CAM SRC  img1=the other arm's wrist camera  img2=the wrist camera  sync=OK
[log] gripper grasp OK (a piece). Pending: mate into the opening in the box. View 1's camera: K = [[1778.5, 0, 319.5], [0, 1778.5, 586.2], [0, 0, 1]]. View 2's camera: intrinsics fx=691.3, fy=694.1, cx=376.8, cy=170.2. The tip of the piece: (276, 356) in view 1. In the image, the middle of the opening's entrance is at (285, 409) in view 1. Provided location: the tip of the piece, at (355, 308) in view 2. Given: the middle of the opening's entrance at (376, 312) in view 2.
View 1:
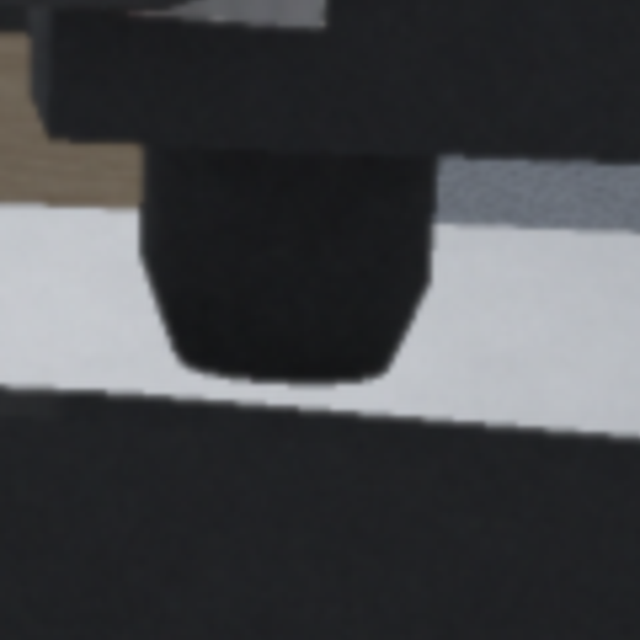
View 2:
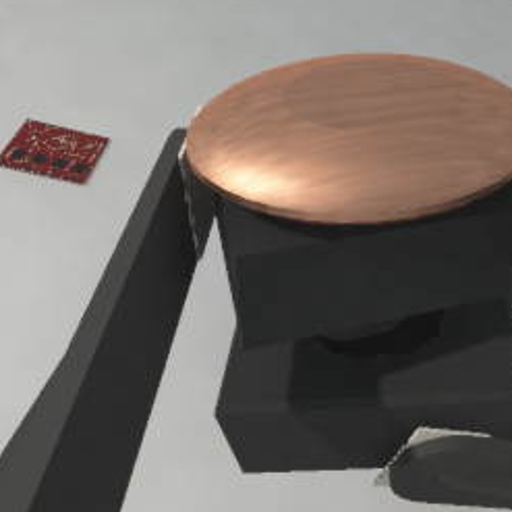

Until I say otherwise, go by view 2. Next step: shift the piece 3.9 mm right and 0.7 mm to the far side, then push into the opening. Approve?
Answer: Not yet. Tilt the piece's back end 12° left and 2° to the far side, pivoting on its tip. Roll it 20° clockwise, as seen from its back end. Then make that move, and push it straight in.
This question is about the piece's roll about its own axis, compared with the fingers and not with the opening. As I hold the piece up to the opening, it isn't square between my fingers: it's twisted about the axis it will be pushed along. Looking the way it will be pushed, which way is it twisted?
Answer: Counterclockwise
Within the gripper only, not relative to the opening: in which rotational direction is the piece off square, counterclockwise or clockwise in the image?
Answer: Counterclockwise
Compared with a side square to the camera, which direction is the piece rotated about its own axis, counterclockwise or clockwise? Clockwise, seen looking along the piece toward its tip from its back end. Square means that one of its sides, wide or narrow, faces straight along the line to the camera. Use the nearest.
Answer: counterclockwise
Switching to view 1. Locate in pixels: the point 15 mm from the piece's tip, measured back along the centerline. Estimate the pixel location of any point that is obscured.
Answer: (287, 131)
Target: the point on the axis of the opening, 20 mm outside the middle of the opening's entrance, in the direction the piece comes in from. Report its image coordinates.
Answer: (310, 102)
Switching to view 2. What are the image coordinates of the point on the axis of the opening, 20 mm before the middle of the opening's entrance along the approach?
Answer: (361, 239)
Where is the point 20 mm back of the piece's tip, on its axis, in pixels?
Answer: (361, 233)
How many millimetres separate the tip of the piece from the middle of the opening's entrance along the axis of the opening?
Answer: 3.5 mm
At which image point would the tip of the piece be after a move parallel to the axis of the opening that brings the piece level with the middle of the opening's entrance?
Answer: (358, 319)
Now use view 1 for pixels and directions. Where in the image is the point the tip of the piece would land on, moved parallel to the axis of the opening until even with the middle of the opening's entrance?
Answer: (272, 407)
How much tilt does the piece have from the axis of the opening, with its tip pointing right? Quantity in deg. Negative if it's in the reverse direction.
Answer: 2
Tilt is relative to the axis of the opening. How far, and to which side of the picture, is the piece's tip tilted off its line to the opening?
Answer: 2° to the right
